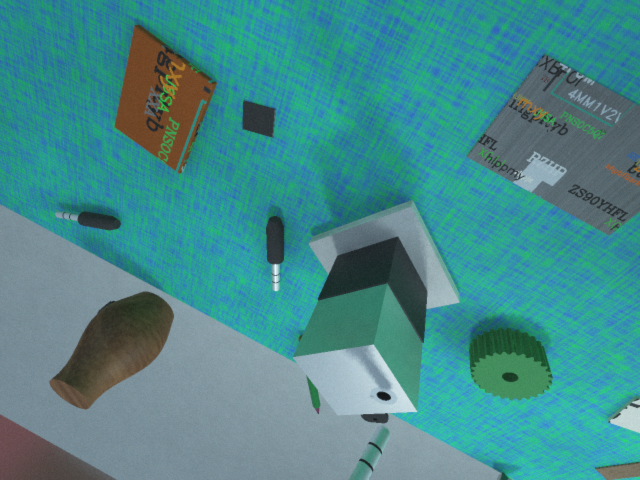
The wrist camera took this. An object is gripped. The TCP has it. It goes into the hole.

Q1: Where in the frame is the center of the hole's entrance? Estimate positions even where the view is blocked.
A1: (383, 396)
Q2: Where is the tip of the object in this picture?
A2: (384, 429)
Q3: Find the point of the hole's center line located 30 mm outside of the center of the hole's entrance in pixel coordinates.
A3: (371, 466)
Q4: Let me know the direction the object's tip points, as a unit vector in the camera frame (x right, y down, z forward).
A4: [0.57, -0.46, 0.68]
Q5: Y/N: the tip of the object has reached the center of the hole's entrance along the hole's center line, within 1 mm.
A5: No
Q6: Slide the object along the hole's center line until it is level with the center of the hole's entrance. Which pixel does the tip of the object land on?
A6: (389, 401)
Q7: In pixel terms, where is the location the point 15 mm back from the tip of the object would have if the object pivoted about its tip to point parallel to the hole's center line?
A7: (379, 466)
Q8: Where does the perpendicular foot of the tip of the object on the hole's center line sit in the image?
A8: (379, 423)
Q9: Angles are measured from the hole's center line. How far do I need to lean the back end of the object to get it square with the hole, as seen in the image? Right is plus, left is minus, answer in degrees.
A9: 17.6°
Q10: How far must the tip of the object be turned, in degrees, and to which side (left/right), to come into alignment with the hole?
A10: 17.6 degrees, left
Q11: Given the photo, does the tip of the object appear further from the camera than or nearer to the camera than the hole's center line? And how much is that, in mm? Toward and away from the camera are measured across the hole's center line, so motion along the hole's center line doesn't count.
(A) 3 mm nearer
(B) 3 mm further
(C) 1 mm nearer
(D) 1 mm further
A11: B
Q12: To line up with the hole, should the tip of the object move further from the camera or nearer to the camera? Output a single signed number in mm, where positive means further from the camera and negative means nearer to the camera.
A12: -3
